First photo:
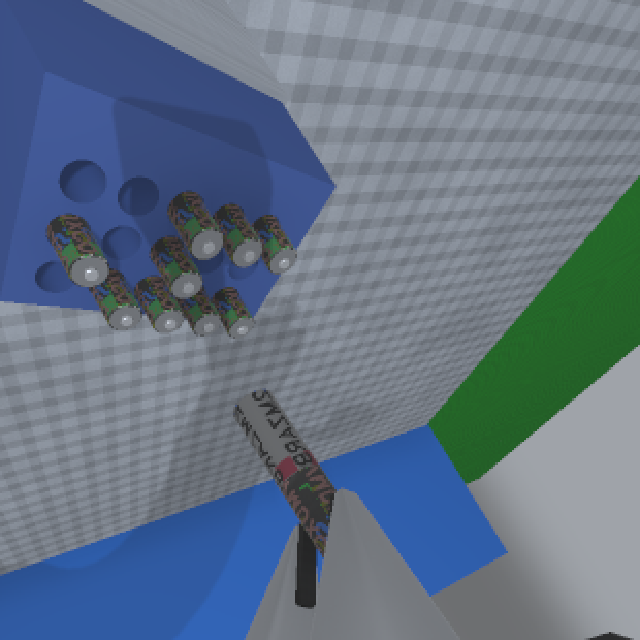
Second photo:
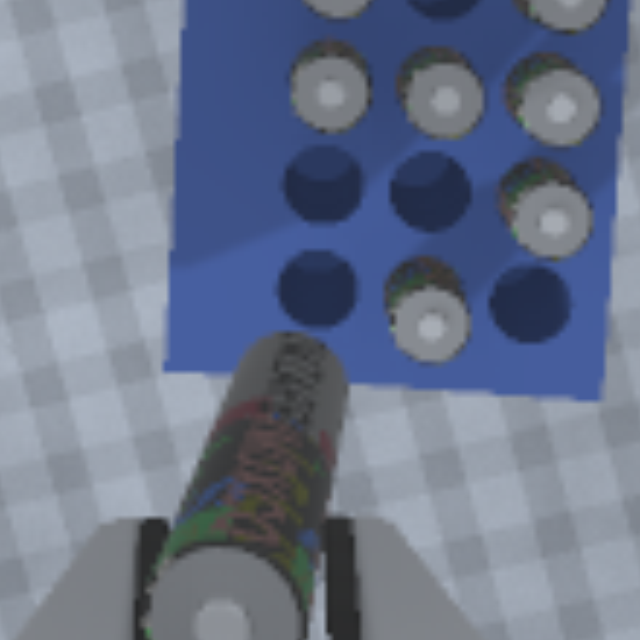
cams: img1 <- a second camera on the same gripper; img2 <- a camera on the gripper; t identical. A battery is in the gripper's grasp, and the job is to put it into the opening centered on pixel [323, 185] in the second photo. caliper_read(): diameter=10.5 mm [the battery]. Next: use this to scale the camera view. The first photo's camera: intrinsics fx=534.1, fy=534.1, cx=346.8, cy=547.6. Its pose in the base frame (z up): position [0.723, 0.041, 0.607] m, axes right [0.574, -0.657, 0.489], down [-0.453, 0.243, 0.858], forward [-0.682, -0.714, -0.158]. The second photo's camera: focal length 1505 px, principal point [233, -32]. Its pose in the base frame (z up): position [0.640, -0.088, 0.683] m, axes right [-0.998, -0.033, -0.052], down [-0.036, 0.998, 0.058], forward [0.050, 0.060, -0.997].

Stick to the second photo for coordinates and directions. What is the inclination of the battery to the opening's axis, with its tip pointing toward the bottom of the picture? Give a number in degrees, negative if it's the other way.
0
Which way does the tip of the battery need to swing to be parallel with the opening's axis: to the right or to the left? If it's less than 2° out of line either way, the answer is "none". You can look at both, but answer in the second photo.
Left
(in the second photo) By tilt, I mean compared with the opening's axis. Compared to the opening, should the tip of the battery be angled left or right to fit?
Left.
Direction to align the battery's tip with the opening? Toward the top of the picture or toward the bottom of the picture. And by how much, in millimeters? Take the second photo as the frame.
Up, 4.4 mm
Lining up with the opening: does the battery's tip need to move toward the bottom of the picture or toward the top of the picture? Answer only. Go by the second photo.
Up
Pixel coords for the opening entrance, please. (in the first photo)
[138, 197]
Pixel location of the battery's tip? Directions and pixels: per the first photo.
[252, 404]
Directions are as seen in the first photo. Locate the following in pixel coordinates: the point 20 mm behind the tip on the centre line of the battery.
[296, 471]
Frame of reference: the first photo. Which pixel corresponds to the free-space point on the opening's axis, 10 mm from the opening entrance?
[155, 225]
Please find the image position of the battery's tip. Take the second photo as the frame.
[291, 386]
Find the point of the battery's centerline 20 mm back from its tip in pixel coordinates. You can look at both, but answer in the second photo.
[266, 471]
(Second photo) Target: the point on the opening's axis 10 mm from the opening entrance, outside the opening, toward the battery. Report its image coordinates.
[324, 200]
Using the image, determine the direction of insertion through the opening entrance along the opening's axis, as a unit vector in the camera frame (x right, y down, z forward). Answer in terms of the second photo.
[0.05, -0.06, 1.00]
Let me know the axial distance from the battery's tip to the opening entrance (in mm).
69.5 mm
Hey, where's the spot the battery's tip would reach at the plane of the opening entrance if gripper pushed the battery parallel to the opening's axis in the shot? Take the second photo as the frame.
[298, 216]
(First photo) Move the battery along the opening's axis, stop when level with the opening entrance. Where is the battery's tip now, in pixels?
[126, 181]
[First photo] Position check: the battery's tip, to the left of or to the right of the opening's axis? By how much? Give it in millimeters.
Left, 0.8 mm
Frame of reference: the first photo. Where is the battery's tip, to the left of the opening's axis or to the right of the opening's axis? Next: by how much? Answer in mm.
Left, 0.8 mm
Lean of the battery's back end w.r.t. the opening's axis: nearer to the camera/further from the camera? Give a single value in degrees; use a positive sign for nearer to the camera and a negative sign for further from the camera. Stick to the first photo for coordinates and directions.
3
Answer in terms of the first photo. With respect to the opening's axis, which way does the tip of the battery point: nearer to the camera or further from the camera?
Further
